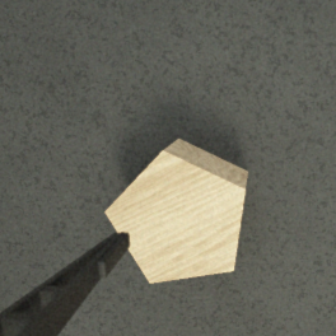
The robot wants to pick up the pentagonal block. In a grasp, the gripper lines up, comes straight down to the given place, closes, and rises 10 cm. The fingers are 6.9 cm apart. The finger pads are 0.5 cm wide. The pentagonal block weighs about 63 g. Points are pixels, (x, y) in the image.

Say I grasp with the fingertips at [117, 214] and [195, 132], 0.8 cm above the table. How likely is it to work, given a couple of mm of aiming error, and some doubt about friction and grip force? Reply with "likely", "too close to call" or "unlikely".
likely
